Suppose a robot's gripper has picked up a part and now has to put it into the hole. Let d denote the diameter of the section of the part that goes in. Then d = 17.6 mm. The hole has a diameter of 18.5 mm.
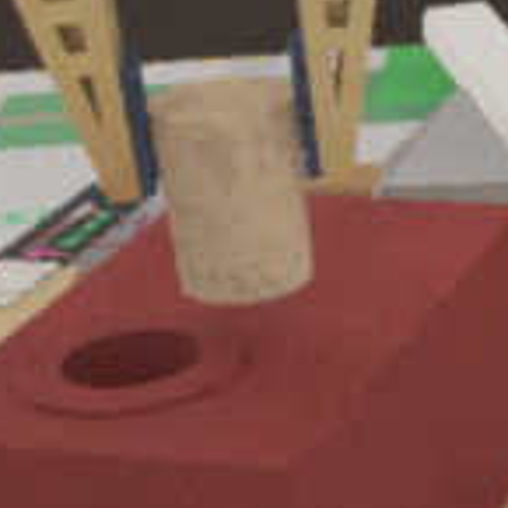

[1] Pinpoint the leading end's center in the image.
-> [247, 278]

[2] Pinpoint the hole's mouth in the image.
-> [131, 358]

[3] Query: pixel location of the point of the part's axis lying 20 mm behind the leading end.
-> [226, 132]

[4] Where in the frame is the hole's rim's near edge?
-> [133, 386]

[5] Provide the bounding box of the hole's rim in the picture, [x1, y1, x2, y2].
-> [58, 329, 202, 388]

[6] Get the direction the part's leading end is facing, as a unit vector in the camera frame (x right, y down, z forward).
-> [0.05, 0.91, 0.41]

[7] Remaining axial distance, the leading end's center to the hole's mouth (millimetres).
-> 9 mm

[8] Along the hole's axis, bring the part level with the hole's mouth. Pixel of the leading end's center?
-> [257, 343]

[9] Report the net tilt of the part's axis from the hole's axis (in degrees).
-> 0°
